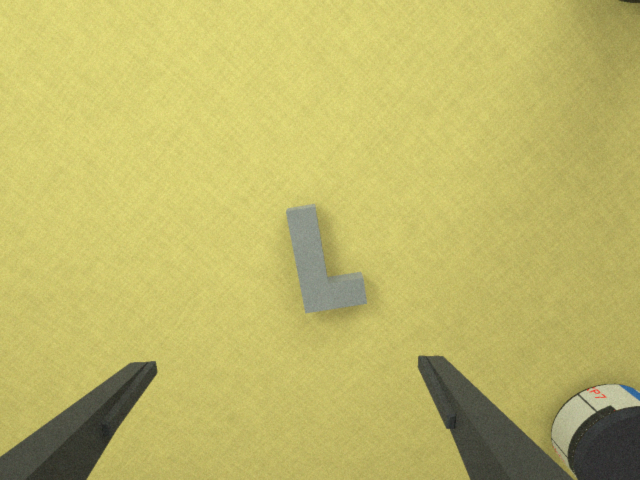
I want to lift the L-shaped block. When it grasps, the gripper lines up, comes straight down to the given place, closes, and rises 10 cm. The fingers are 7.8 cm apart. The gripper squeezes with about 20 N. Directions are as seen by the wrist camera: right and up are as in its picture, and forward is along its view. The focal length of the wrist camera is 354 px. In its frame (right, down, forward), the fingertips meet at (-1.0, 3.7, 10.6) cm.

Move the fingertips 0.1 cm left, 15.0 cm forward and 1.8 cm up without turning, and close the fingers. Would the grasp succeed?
Yes.

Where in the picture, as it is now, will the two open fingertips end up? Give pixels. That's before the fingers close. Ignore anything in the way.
(251, 267) and (359, 265)

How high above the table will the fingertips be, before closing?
0.8 cm
